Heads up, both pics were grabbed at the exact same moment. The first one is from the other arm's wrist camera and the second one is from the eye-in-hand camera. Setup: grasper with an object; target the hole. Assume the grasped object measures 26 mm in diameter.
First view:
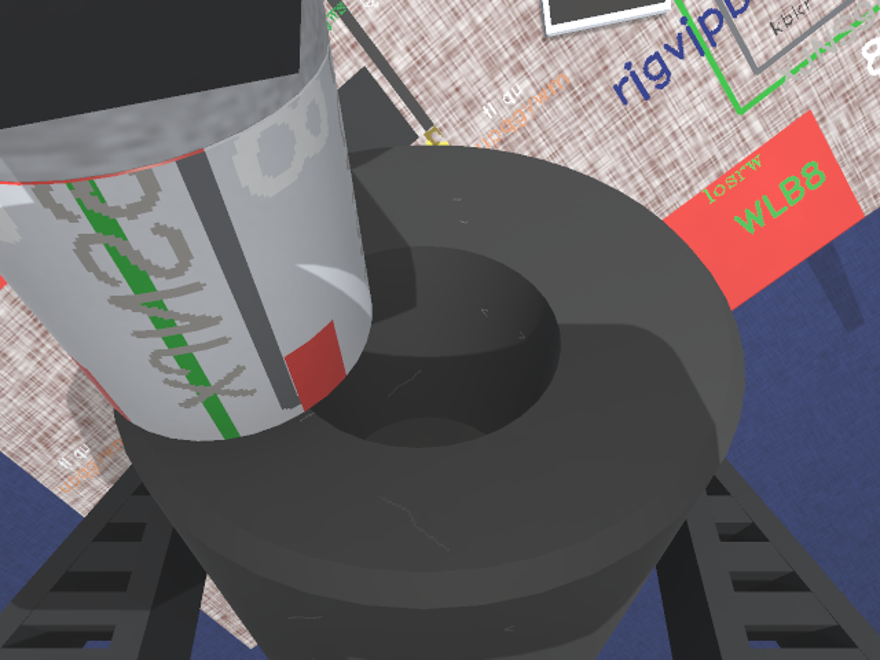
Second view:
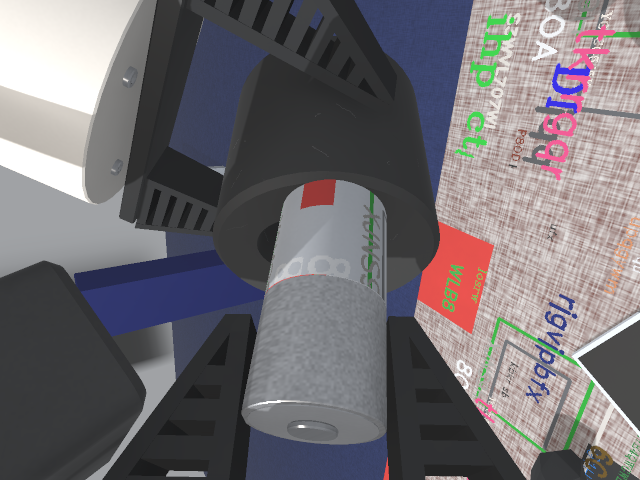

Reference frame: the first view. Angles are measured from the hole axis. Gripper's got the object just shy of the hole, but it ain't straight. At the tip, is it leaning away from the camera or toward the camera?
Away

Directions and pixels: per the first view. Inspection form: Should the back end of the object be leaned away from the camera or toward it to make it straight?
The back end should be leaned 5° away from the camera.

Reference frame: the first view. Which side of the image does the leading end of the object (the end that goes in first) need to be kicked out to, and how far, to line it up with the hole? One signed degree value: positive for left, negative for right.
2°

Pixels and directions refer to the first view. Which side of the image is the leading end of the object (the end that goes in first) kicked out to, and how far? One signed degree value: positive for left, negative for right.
-2°
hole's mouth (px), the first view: (422, 330)
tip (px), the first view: (239, 323)
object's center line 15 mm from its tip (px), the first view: (184, 199)
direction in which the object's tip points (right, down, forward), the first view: [0.01, 0.63, 0.78]
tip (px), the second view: (333, 216)
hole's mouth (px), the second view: (305, 247)
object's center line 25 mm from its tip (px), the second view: (325, 303)
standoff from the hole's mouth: 1.2 mm
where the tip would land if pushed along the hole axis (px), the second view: (333, 212)
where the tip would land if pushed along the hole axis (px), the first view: (242, 332)

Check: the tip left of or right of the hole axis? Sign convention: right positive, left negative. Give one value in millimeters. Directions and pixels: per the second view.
7.4

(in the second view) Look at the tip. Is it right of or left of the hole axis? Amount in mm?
7.4 mm right
